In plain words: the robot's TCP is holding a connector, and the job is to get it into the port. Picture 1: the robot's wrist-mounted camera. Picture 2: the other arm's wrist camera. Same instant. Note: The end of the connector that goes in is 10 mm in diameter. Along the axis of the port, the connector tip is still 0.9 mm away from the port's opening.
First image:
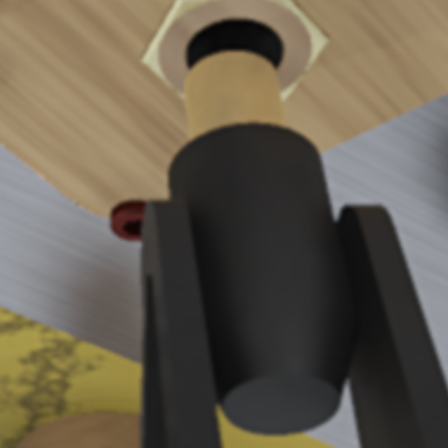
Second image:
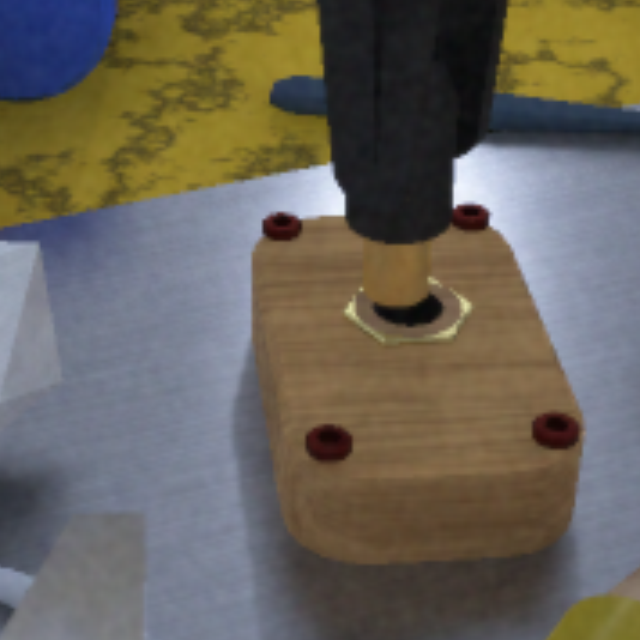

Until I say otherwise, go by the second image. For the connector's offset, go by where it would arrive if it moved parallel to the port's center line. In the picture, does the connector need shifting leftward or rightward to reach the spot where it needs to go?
It needs shifting rightward.
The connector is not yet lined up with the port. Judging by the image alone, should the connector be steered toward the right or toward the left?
Toward the right
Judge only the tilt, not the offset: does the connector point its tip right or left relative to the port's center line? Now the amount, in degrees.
right, 1°
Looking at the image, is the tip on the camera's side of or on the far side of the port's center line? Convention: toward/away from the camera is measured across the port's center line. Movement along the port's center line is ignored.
far side
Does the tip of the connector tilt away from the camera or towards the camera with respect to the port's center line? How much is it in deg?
away, 1°
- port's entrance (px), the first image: (234, 53)
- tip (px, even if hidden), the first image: (228, 75)
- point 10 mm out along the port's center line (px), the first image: (242, 121)
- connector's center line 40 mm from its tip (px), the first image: (281, 404)
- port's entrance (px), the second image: (408, 307)
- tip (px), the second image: (396, 295)
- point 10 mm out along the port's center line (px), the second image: (411, 250)
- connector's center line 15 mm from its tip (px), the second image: (398, 210)
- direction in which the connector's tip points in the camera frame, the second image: [0.05, 0.80, 0.59]
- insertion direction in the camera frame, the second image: [0.02, 0.82, 0.57]
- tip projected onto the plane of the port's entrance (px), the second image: (395, 300)
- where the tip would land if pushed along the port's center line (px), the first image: (228, 69)
